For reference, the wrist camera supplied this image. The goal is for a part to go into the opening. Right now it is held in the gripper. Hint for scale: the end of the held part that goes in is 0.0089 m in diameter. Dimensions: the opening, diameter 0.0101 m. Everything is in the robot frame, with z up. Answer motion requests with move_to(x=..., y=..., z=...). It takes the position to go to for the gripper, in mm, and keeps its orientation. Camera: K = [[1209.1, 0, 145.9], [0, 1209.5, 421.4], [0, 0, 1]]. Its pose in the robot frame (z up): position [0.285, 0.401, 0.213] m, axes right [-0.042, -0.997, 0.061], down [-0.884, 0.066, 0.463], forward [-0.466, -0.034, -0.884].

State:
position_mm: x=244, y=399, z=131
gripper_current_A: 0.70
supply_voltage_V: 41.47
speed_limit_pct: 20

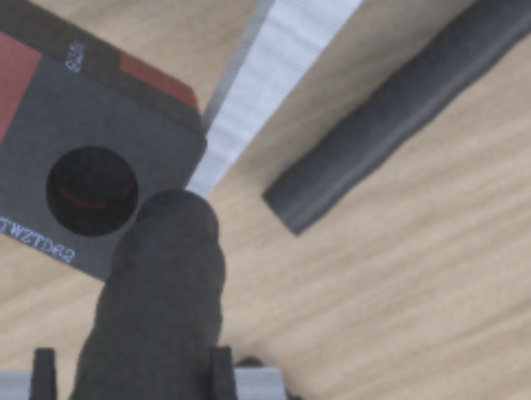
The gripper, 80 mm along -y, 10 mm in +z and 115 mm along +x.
move_to(x=359, y=319, z=141)
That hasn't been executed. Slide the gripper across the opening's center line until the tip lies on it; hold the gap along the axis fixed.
move_to(x=246, y=408, z=131)
